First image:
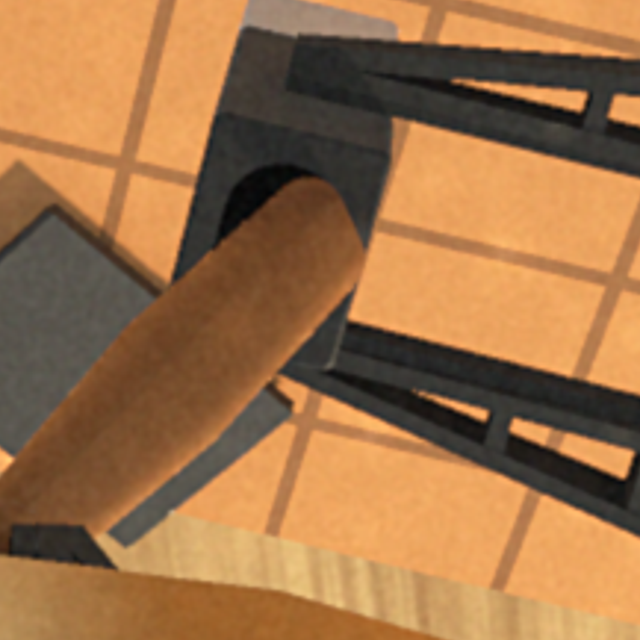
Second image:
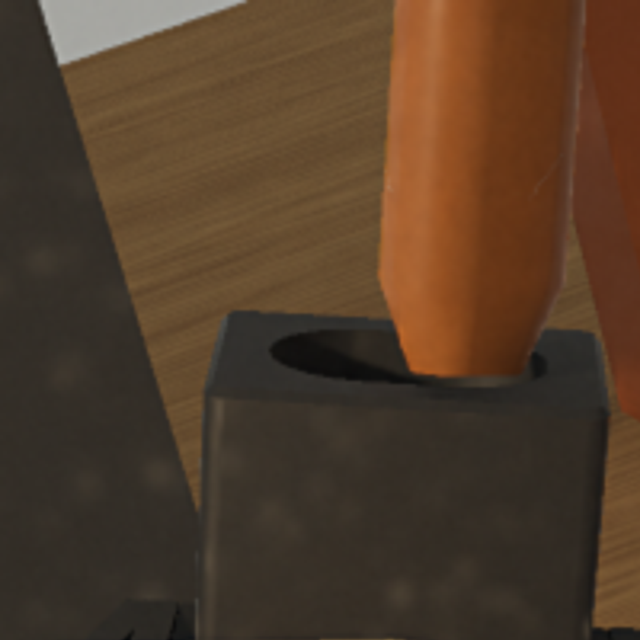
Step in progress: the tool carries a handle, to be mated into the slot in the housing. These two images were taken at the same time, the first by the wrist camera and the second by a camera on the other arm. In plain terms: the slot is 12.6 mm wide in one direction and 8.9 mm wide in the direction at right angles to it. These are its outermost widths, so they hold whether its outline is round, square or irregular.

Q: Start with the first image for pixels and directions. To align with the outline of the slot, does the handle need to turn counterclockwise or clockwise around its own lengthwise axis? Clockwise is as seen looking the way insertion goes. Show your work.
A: Across its leading end, its midline runs from (315, 193) to (344, 258)
Matched to the slot, that would run from (339, 192) to (320, 260)
So it's rolled about 41° counterclockwise
=> Clockwise

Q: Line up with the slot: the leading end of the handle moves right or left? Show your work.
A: Leading end at (329, 226), slot at (273, 244)
Gap along the axis ≈ 0.5 mm
Pushed straight in, it lands at (330, 224)
Its miss has a component of 55.1 px right
Scale that way ≈ 13.21 px/mm
Offset = 55.1 / 13.21 = 4.2 mm
=> Left

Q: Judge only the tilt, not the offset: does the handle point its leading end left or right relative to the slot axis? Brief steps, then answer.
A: Leading end at (329, 226)
50 mm back along its center line: (175, 378)
If it were straight, that would be at (306, 419)
The difference has a component of 133.2 px left
At about 16.18 px/mm, that's 133.2 / 16.18 = 8.2 mm
Its back end leans asin(8.2 / 50) = 9° that way, so its leading end points right
=> Right

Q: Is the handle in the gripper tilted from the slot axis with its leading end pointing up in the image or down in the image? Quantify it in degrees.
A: Down, 2 degrees

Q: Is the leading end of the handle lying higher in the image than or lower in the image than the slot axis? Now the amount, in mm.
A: Higher, 1.7 mm

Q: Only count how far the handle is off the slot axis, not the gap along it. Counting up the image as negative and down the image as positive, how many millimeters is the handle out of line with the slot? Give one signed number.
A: -1.7 mm
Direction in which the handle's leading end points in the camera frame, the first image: [0.33, -0.35, 0.88]
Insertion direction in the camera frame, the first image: [0.17, -0.40, 0.90]
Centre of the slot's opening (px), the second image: (409, 357)
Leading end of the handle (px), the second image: (466, 371)
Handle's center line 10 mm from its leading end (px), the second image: (482, 138)
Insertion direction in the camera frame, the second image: [-0.05, 0.91, 0.42]
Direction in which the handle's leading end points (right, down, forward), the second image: [-0.06, 0.96, 0.26]
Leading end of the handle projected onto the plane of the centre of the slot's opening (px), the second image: (465, 383)

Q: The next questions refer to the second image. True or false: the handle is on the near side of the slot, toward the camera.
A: True

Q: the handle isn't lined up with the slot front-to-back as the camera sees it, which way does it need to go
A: back, away from the camera
